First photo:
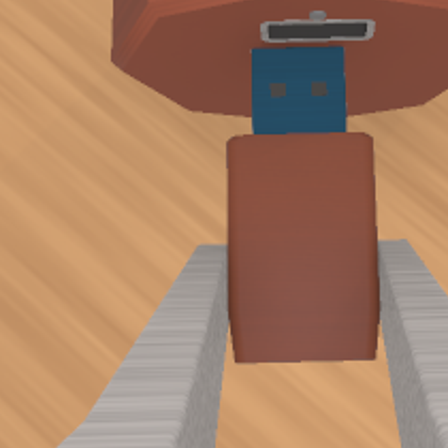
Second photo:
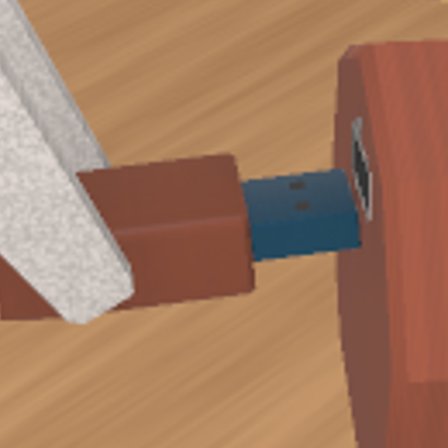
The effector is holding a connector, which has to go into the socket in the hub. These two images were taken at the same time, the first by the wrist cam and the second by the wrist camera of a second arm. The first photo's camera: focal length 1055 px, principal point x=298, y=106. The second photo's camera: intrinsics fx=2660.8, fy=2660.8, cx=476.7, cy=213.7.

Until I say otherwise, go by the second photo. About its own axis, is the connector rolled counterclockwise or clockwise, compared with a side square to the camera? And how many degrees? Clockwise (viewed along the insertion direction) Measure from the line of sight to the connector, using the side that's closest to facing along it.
clockwise, 26°
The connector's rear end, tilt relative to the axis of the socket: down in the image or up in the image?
down
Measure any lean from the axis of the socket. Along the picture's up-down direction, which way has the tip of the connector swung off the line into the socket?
Upward
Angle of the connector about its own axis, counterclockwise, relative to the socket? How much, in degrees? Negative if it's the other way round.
0
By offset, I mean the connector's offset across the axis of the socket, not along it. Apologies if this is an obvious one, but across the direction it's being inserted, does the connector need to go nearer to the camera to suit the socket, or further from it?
nearer
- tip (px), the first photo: x=297, y=51
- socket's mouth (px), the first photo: x=317, y=30
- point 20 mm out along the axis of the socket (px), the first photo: x=322, y=184
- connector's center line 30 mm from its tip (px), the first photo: x=303, y=283
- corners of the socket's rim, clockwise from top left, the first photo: x=267, y=24, x=367, y=21, x=365, y=36, x=268, y=39
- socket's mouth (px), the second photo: x=361, y=170
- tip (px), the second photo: x=353, y=207
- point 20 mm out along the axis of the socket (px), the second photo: x=176, y=180
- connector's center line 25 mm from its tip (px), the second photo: x=127, y=236
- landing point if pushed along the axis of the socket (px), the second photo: x=357, y=207
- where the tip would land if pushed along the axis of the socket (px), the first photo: x=297, y=47
